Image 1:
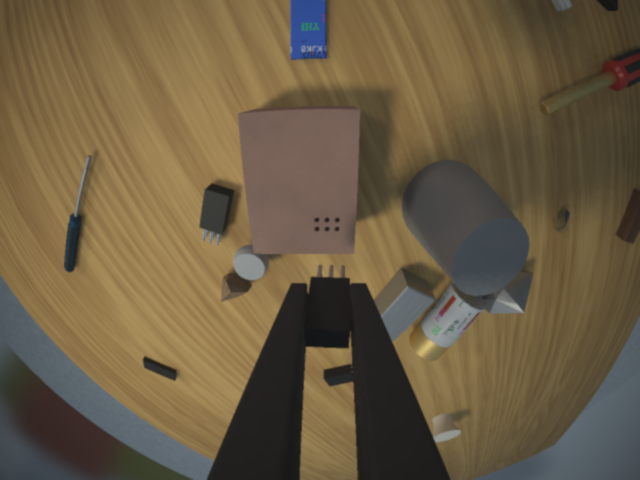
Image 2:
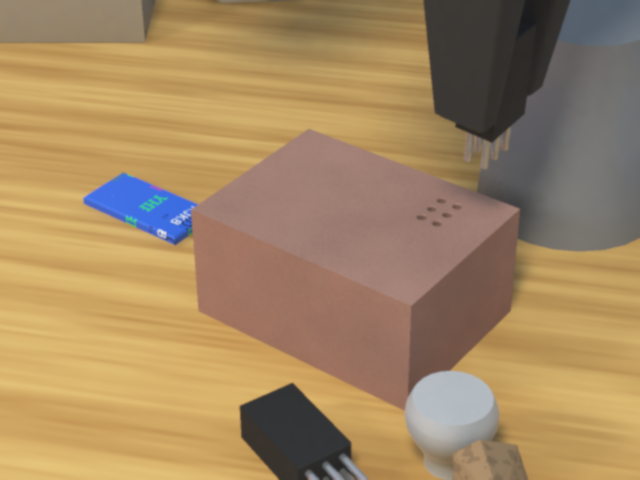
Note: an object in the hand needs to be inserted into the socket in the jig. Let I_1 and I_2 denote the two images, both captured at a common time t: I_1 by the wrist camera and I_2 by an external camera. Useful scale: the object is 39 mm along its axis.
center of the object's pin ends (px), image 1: (331, 270)
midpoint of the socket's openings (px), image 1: (327, 224)
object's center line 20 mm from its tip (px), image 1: (329, 302)
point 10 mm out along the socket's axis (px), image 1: (327, 234)
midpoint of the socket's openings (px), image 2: (439, 211)
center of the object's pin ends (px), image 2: (486, 154)
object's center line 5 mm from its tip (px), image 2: (488, 138)
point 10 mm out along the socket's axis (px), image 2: (441, 181)
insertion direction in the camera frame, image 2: [0.01, 0.82, 0.58]
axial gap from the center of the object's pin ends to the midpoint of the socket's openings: 22.2 mm
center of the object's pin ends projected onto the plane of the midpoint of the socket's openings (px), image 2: (481, 223)
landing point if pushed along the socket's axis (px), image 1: (331, 245)
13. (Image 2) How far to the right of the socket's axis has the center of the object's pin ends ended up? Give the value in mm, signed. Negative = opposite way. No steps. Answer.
+11.6
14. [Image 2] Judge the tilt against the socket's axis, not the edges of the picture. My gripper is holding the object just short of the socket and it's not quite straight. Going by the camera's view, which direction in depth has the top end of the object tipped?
Toward the camera
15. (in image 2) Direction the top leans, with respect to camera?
Toward the camera.
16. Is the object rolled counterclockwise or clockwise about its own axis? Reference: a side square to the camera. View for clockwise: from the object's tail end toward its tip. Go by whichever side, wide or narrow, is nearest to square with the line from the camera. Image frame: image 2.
clockwise
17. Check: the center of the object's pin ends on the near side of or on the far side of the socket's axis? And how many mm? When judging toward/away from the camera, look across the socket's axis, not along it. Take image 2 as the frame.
4.5 mm to the near side
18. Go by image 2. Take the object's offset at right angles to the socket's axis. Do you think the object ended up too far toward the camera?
Yes
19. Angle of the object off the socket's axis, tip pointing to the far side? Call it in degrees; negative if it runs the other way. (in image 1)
-4
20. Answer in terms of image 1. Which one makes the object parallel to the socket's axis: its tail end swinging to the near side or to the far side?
near side
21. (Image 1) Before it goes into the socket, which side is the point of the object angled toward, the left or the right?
It's angled toward the right.
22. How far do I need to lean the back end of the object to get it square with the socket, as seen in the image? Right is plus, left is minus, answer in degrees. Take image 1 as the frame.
3°
